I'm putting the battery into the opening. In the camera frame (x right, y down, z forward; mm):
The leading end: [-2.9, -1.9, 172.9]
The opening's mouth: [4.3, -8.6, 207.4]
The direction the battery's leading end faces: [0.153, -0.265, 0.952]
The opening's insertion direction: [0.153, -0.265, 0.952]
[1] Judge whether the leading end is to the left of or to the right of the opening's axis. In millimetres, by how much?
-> left, 1.7 mm

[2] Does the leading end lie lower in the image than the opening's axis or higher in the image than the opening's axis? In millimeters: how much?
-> higher, 2.7 mm

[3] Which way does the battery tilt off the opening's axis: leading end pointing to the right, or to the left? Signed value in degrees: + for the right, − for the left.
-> 0
